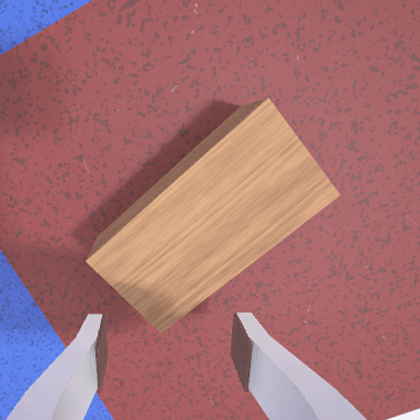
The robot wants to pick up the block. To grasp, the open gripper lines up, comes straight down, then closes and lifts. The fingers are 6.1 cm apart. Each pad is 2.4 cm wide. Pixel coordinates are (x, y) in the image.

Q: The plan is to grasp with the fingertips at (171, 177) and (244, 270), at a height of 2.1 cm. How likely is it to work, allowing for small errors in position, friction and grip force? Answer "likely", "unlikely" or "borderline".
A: borderline
